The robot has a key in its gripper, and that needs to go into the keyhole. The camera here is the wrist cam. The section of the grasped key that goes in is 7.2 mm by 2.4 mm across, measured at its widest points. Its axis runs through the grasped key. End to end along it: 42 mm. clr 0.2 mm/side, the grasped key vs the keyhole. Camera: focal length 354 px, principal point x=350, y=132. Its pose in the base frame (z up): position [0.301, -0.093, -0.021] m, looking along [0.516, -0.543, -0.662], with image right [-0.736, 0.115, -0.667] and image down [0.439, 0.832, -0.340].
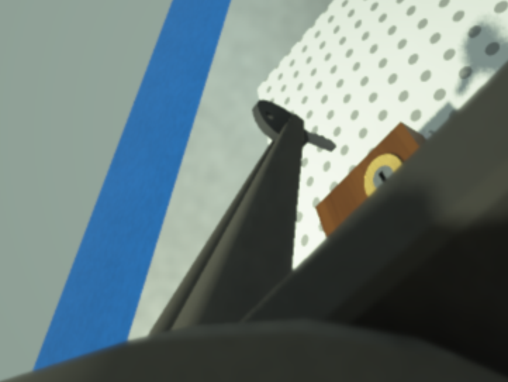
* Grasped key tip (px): x=334, y=146
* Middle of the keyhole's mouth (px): x=383, y=177
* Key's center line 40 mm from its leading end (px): x=261, y=116
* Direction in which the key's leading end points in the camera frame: [0.65, 0.31, 0.70]
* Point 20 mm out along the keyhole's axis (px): x=357, y=166
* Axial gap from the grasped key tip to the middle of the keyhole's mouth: 36.5 mm
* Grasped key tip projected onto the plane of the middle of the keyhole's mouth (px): x=383, y=169

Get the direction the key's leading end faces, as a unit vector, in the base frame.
[0.02, -0.05, -1.00]

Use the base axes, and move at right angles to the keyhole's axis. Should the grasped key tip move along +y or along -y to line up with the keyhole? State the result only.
+y

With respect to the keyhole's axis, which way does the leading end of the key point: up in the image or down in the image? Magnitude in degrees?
Up, 1°

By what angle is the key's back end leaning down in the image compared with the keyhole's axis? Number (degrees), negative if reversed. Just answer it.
1

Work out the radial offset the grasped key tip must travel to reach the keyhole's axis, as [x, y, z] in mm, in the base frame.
[1.5, 4.2, 0.0]

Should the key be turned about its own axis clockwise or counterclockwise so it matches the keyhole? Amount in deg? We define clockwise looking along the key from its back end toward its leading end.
Can't tell exactly from this view: somewhere between 24° clockwise and 8° counterclockwise. I'd look again from closer, or from another side.

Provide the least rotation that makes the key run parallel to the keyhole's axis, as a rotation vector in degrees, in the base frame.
[3, 1, 0]

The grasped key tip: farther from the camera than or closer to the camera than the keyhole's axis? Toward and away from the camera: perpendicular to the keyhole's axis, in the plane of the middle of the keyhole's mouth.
Farther

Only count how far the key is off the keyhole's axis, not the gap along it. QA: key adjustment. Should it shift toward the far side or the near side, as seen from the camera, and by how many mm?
Near side, 1.7 mm

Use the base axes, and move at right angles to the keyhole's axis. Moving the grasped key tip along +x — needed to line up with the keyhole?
Yes
